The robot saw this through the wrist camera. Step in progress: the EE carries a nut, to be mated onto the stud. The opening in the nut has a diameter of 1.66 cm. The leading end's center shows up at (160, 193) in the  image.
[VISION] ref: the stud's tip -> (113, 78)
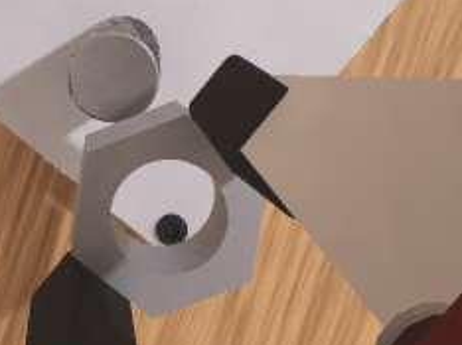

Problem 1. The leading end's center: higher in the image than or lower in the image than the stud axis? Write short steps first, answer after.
Leading end at (160, 193), stud at (113, 78)
Gap along the axis ≈ 12.6 mm
Pushed straight on, it lands at (160, 174)
Its miss has a component of 95.3 px toward the bottom of the picture
Scale that way ≈ 5.9 px/mm
Offset = 95.3 / 5.9 = 16.2 mm
Answer: Lower
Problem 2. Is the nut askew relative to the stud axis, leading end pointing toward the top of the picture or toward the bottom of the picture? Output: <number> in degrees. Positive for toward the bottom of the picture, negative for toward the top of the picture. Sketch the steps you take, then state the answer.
Leading end at (160, 193)
10 mm back along its center line: (166, 210)
If it were straight, that would be at (160, 211)
The difference has a component of 0.7 px toward the top of the picture
At about 6.8 px/mm, that's 0.7 / 6.8 = 0.1 mm
Its rear end leans asin(0.1 / 10) = 1° that way, so its leading end points toward the bottom of the picture
Answer: +1
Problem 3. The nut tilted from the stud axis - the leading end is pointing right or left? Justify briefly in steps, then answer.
Leading end at (160, 193)
10 mm back along its center line: (166, 210)
If it were straight, that would be at (160, 211)
The difference has a component of 6.2 px right
At about 6.98 px/mm, that's 6.2 / 6.98 = 0.9 mm
Its rear end leans asin(0.9 / 10) = 5° that way, so its leading end points left
Answer: Left
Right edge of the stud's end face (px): (156, 78)
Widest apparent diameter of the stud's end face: 87 px
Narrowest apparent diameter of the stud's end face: 85 px
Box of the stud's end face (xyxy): [70, 35, 156, 120]
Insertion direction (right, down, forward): [0.11, -0.08, 0.99]
